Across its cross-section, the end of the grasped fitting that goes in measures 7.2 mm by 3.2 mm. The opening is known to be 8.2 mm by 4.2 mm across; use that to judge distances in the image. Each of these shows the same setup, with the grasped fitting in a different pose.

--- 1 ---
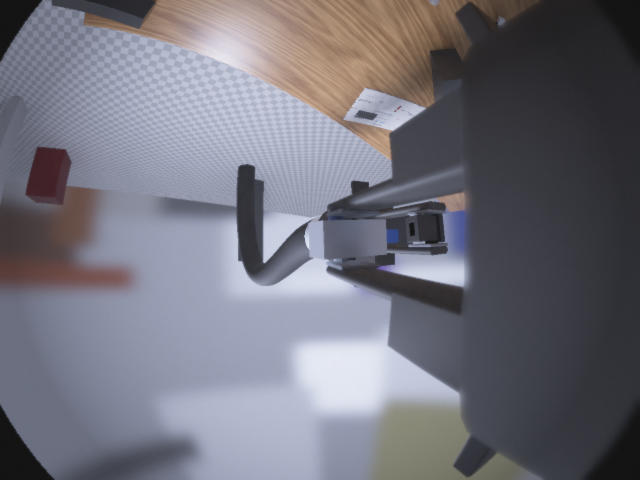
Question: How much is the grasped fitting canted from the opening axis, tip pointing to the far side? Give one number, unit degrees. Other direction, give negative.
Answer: 5
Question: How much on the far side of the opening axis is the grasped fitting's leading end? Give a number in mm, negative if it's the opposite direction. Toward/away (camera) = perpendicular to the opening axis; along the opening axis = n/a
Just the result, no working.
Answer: 0.4
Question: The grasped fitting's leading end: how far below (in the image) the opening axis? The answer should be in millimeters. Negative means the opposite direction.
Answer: 3.9
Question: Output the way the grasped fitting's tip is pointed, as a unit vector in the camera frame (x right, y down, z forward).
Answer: [0.91, -0.03, 0.42]

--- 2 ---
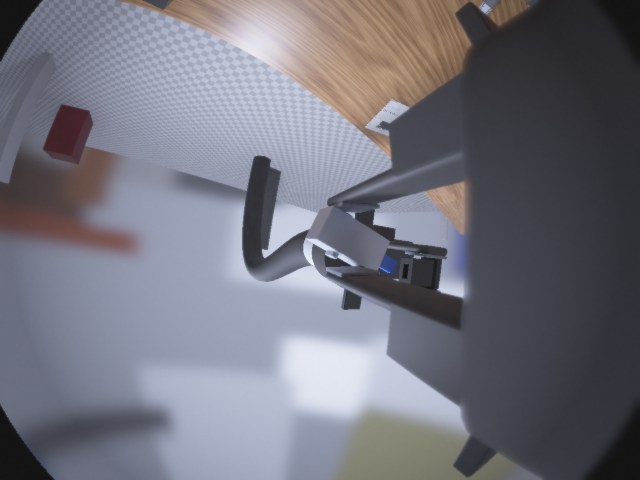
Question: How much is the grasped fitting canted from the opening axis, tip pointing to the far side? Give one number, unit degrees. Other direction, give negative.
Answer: 5
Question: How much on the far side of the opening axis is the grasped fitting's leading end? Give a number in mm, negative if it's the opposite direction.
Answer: 3.2
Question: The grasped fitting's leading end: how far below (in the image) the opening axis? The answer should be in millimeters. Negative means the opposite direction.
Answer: -1.4
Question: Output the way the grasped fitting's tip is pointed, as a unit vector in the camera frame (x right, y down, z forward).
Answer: [0.82, 0.47, 0.32]

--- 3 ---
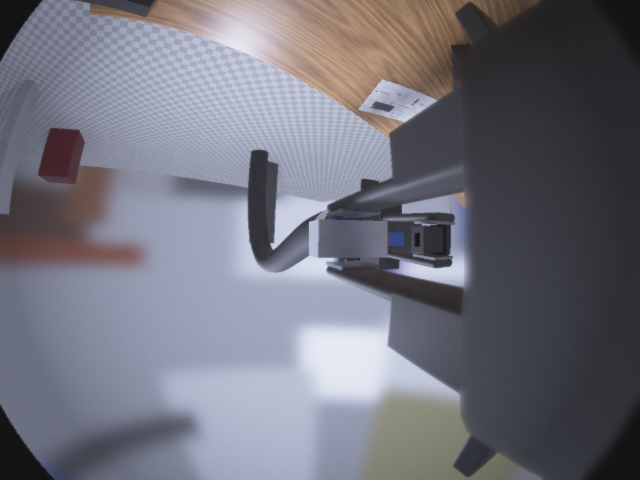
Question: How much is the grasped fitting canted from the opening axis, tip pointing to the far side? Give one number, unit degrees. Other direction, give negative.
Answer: 0
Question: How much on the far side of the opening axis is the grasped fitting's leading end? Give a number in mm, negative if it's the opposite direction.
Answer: 0.0
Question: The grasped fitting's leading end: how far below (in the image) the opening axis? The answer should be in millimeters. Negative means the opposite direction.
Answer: 0.0
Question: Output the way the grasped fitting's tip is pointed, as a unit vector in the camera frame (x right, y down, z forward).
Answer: [0.96, 0.02, 0.29]
